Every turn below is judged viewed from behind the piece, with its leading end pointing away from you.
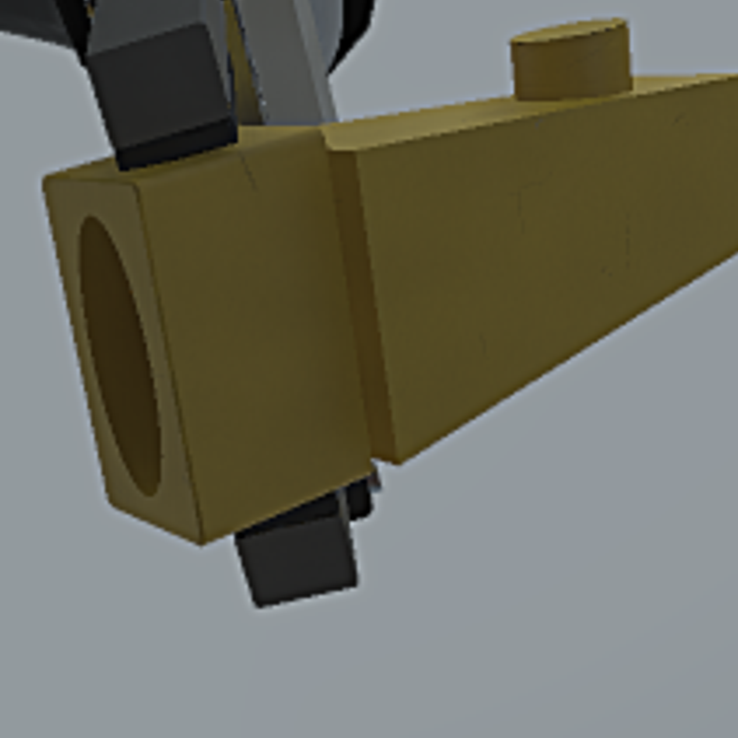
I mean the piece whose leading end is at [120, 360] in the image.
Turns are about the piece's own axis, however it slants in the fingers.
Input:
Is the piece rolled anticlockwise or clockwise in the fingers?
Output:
Clockwise
